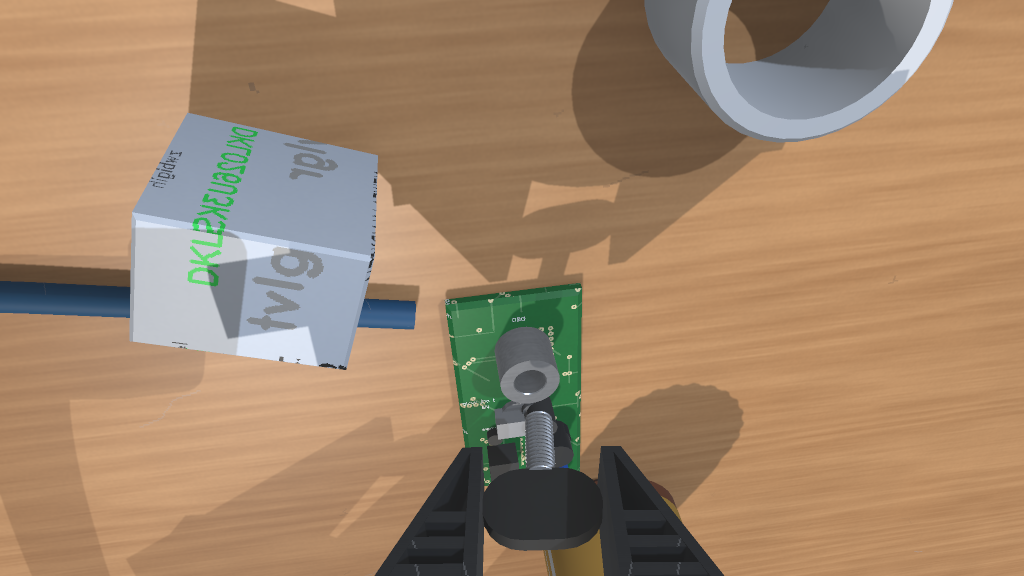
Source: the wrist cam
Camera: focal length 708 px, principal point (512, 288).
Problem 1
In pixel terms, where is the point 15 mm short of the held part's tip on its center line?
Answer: (541, 489)

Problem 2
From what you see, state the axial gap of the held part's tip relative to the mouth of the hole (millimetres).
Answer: 9.6

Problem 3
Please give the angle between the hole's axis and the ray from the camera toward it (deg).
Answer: 46

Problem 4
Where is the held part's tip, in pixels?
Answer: (538, 419)

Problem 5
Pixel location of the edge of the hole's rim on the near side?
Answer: (527, 371)

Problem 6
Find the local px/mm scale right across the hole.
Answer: 5.3

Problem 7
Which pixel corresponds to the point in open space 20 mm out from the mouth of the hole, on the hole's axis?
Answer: (549, 467)

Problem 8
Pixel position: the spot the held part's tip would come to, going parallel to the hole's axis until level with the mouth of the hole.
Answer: (530, 381)

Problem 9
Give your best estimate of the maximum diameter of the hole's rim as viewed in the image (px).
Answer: 32

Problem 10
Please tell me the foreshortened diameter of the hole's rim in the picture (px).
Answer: 23

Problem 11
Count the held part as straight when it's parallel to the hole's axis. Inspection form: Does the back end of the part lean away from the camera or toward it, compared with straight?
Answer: The back end leans 2° toward the camera.

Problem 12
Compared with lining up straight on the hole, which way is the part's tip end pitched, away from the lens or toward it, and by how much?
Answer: Away from the lens, 2°

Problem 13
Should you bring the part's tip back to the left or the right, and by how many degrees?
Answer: The left, 7°

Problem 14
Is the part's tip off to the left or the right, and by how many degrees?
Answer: The right, 7°

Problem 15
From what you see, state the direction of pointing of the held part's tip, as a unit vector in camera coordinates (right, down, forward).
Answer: [0.00, -0.60, 0.80]

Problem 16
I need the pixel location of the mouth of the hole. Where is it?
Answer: (530, 382)
